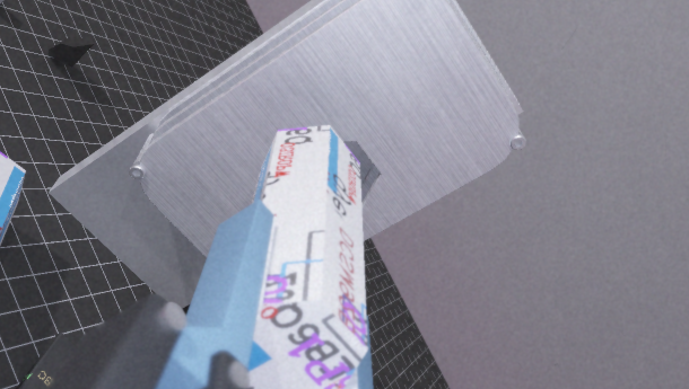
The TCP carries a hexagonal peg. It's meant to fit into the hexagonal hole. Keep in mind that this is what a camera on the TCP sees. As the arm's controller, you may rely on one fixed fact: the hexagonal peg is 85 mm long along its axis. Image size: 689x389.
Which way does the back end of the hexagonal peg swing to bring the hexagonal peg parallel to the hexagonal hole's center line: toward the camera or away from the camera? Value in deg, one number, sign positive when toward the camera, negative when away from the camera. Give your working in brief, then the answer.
Tip at (309, 167)
50 mm back along its center line: (300, 259)
If it were straight, that would be at (300, 264)
The difference has a component of 5.4 px toward the camera
At about 3.17 px/mm, that's 5.4 / 3.17 = 1.7 mm
Its back end leans asin(1.7 / 50) = 2° that way, so its tip points away from the camera
Final answer: -2

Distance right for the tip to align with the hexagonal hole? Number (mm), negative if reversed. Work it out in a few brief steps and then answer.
Tip at (309, 167), hexagonal hole at (336, 177)
Gap along the axis ≈ 31.3 mm
Pushed straight in, it lands at (313, 124)
Its miss has a component of 25.8 px left
Scale that way ≈ 2.76 px/mm
Offset = 25.8 / 2.76 = 9.3 mm
Final answer: 9.3

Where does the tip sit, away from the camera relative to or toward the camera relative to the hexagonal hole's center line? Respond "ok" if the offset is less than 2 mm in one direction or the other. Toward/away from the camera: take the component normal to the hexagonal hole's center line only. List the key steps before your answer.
Tip at (309, 167), hexagonal hole at (336, 177)
Gap along the axis ≈ 31.3 mm
Pushed straight in, it lands at (313, 124)
Its miss has a component of 51.9 px toward the camera
Scale that way ≈ 2.43 px/mm
Offset = 51.9 / 2.43 = 21.4 mm
Final answer: Toward

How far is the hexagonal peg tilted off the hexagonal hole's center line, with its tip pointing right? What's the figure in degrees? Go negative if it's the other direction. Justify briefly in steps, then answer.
Tip at (309, 167)
50 mm back along its center line: (300, 259)
If it were straight, that would be at (300, 264)
The difference has a component of 0.0 px left
At about 3.97 px/mm, that's 0.0 / 3.97 = 0.0 mm
Its back end leans asin(0.0 / 50) = 0° that way
Final answer: 0
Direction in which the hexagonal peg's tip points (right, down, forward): [0.01, -0.48, 0.88]
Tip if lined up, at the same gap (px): (335, 225)
